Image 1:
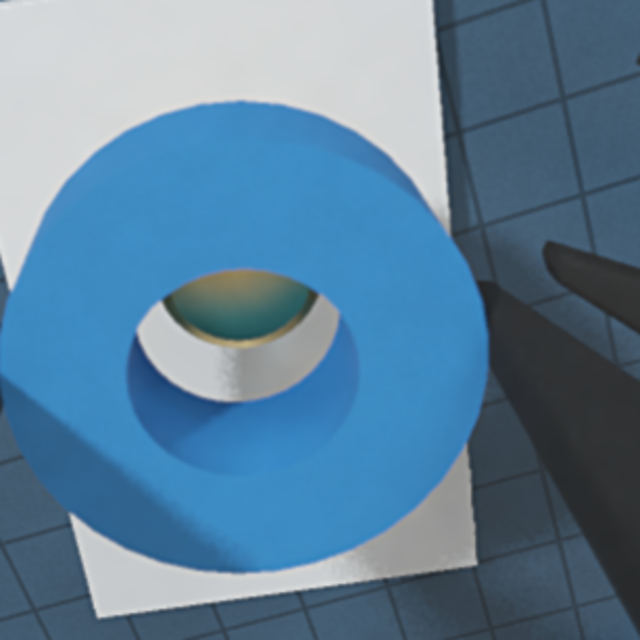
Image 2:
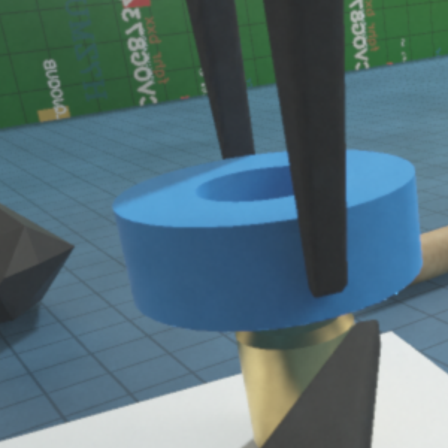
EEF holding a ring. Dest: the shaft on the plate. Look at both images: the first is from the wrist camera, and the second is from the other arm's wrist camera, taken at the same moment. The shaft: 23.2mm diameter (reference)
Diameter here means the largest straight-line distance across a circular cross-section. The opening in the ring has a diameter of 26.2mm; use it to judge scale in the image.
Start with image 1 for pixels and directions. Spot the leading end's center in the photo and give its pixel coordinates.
(236, 311)

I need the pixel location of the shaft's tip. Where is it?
(239, 277)

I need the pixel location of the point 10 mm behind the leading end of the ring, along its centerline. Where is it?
(239, 346)

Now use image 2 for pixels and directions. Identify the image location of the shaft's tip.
(293, 315)

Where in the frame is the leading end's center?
(280, 273)

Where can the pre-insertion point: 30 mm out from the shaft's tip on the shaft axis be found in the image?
(270, 163)

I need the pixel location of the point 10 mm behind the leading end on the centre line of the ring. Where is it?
(273, 223)

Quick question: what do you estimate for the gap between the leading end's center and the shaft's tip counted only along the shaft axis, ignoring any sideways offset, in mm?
8.6 mm

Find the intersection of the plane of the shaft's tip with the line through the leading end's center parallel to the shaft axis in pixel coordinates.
(287, 315)

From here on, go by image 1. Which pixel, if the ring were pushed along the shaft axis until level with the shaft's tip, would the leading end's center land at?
(234, 285)

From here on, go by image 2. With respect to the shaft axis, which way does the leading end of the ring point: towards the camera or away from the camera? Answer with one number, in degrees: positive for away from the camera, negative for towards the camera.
0

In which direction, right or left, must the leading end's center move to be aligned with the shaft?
right

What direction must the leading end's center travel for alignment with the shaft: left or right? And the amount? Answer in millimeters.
right, 1.2 mm

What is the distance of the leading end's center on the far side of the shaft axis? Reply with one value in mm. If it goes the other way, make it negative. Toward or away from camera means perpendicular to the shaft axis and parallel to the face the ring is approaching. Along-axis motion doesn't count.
0.6

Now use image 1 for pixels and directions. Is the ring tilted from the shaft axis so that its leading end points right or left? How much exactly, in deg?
0 degrees

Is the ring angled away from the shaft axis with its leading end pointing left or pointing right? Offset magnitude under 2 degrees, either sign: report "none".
none
